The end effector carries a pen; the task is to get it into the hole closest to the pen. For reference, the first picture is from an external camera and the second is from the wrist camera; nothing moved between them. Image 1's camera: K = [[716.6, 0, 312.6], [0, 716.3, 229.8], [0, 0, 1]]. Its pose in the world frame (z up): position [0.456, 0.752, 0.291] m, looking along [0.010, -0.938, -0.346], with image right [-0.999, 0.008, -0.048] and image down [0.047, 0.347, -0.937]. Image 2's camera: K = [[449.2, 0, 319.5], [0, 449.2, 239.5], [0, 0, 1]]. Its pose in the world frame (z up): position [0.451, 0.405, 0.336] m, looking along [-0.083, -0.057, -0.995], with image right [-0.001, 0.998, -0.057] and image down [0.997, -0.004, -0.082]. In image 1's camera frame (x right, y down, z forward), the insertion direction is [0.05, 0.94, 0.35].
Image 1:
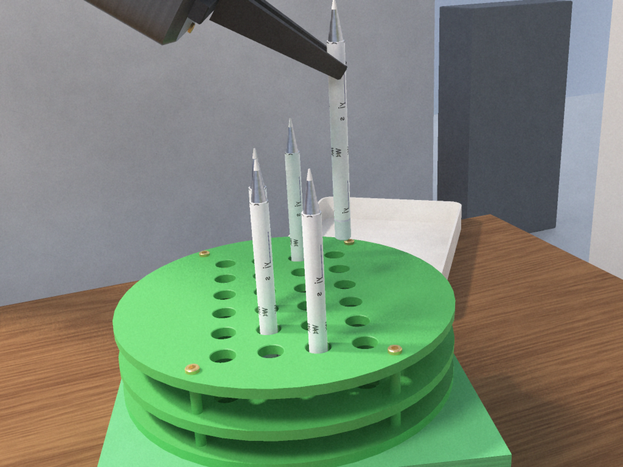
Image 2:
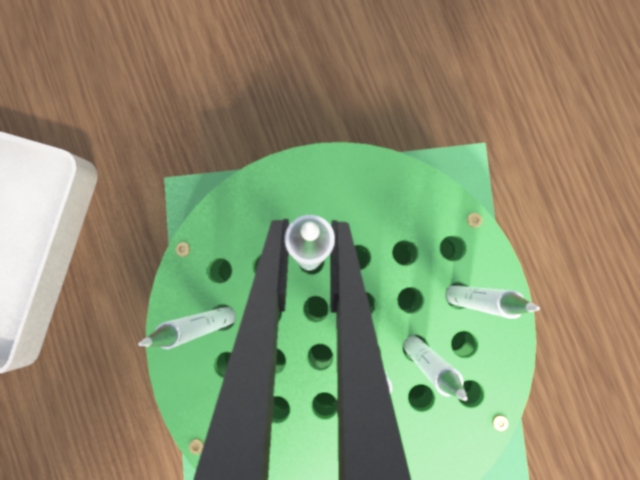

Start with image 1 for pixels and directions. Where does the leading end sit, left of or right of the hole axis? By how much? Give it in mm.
0.0 mm
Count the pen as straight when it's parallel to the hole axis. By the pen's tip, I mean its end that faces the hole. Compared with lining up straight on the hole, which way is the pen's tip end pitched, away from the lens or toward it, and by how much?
Away from the lens, 5°
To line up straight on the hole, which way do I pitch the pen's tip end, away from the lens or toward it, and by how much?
Toward the lens, 5°
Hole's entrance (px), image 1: [344, 284]
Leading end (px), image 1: [343, 238]
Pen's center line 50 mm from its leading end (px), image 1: [339, 150]
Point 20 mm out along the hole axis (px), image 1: [343, 250]
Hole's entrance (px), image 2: [311, 261]
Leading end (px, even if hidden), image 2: [309, 259]
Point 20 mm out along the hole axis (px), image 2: [307, 260]
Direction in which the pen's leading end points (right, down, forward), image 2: [-0.02, 0.08, 1.00]
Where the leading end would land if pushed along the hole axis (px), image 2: [314, 261]
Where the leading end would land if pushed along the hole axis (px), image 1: [344, 285]
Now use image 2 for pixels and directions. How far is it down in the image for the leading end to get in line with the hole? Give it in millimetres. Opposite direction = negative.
0.0
